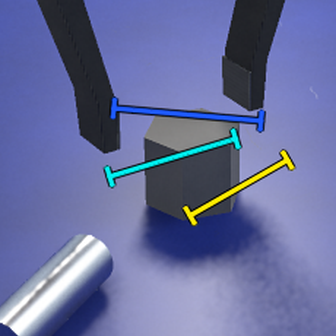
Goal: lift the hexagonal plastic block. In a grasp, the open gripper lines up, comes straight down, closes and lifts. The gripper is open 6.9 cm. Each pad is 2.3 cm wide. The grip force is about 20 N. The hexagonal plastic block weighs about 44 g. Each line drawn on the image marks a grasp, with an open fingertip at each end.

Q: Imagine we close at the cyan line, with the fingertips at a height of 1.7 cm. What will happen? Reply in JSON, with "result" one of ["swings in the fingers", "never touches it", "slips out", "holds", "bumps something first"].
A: {"result": "holds"}
